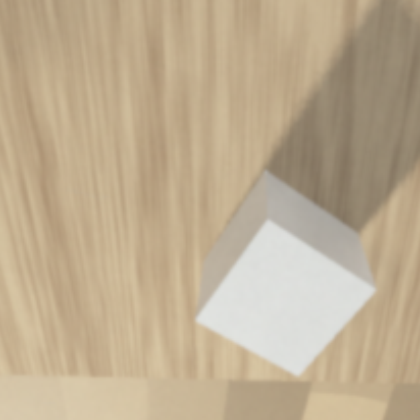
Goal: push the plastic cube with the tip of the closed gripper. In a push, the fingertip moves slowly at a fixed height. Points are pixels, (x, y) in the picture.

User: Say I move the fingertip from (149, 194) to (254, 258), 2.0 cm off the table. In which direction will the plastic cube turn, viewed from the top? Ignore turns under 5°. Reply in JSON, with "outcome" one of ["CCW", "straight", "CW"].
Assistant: {"outcome": "straight"}

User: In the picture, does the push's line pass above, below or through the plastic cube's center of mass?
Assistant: Through it

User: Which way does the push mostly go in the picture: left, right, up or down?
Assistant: right
